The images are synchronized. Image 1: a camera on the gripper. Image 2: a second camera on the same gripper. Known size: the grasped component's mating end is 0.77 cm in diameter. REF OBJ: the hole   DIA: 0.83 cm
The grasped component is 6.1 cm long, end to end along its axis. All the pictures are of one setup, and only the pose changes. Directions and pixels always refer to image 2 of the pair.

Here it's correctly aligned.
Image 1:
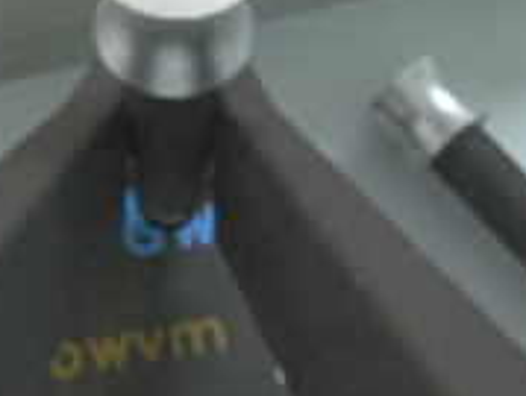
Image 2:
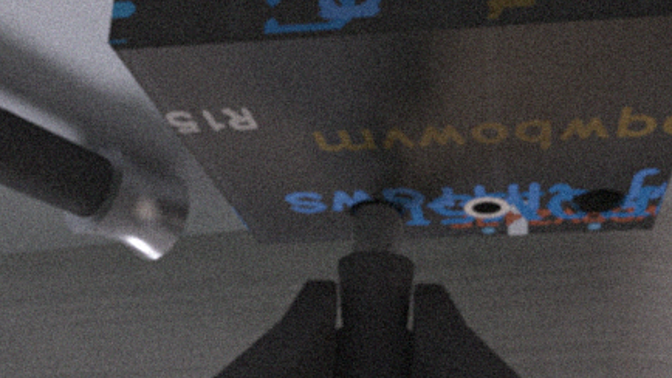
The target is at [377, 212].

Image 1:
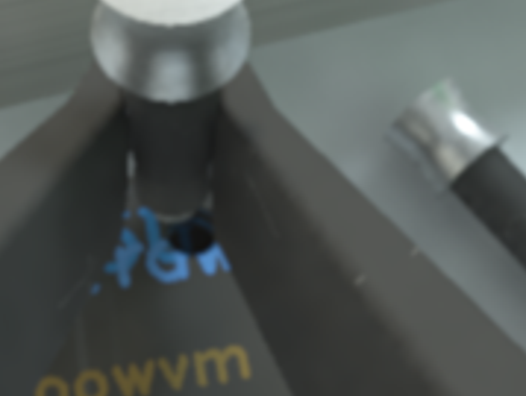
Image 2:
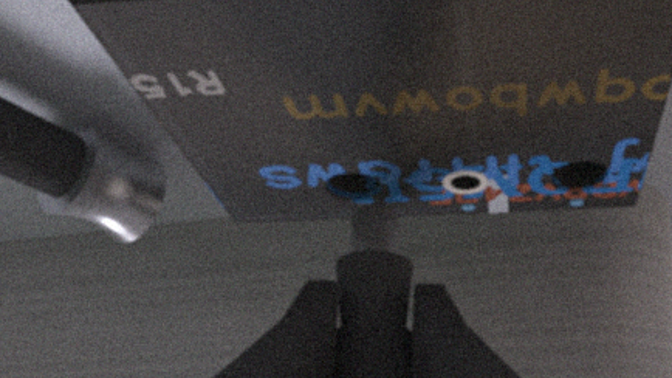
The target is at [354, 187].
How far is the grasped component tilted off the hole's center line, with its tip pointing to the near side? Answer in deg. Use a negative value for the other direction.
0
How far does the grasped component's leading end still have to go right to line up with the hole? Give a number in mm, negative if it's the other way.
-3
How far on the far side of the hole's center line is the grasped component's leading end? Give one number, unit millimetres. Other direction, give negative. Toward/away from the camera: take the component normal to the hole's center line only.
4
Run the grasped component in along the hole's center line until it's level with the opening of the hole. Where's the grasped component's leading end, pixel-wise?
[375, 200]

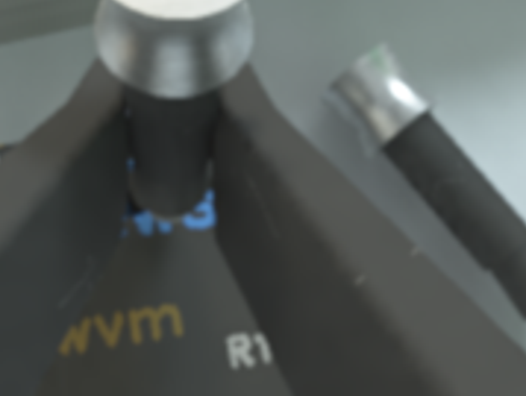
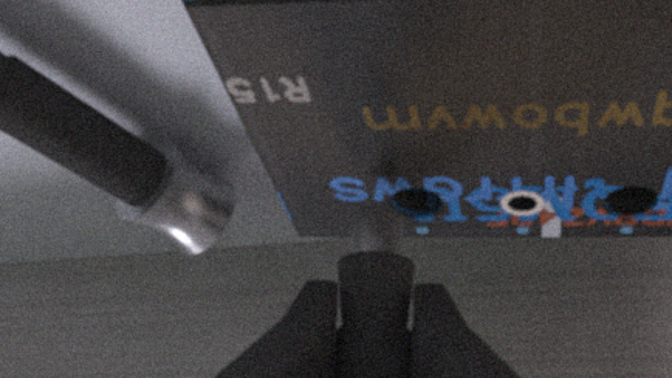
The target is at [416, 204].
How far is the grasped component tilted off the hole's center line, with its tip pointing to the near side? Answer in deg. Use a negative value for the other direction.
6
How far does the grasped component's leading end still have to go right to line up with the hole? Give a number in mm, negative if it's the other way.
6
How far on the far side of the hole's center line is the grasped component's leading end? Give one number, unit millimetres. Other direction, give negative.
-3
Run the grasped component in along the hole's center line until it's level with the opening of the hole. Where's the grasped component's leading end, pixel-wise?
[380, 189]

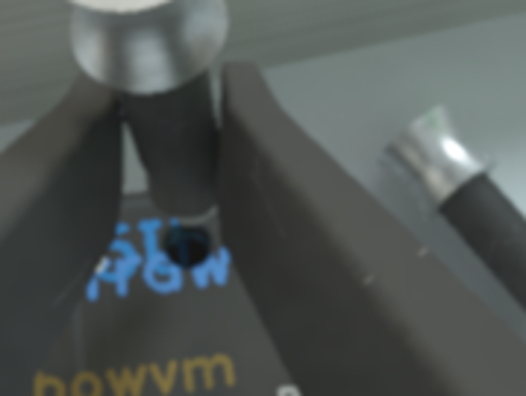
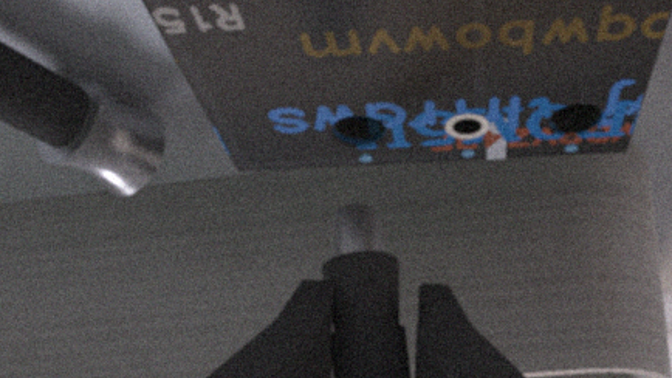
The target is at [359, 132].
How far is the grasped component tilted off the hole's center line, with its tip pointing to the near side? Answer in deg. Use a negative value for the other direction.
2
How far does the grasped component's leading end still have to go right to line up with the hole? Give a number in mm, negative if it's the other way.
1
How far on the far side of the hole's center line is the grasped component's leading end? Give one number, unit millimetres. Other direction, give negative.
2
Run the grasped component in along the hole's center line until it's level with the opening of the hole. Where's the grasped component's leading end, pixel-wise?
[354, 138]

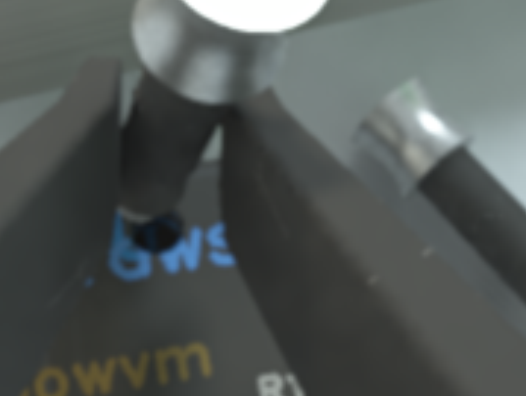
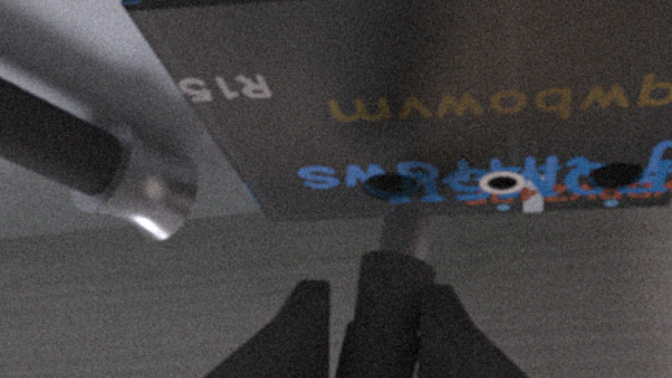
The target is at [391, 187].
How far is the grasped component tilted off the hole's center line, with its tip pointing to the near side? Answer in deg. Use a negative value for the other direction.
-1
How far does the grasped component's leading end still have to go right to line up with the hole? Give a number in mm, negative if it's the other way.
-3
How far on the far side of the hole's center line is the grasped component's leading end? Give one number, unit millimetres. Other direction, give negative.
3
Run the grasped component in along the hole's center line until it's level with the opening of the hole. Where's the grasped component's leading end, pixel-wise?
[410, 198]

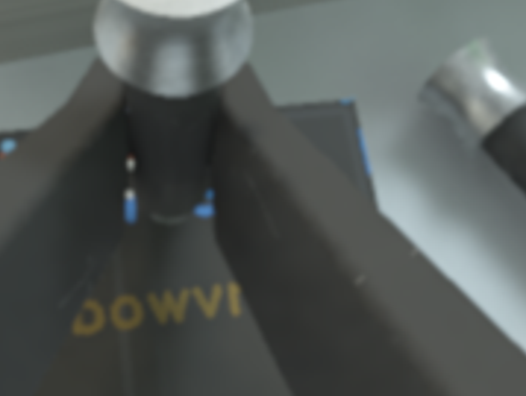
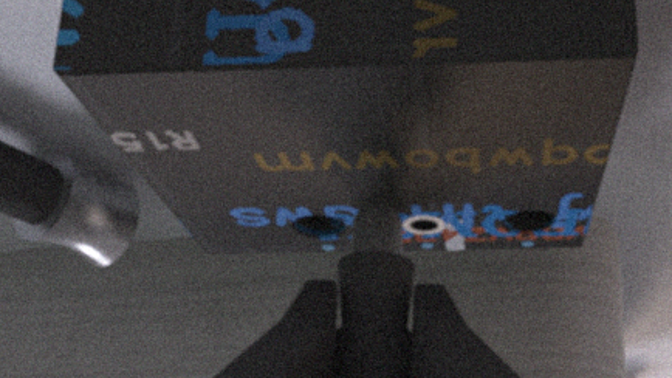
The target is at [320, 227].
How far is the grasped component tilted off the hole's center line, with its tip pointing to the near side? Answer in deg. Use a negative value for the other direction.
0
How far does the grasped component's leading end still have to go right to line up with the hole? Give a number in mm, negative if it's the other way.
-9
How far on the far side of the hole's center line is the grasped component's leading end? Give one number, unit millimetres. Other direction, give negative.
-7
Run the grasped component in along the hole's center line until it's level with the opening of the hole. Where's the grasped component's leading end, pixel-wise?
[377, 212]
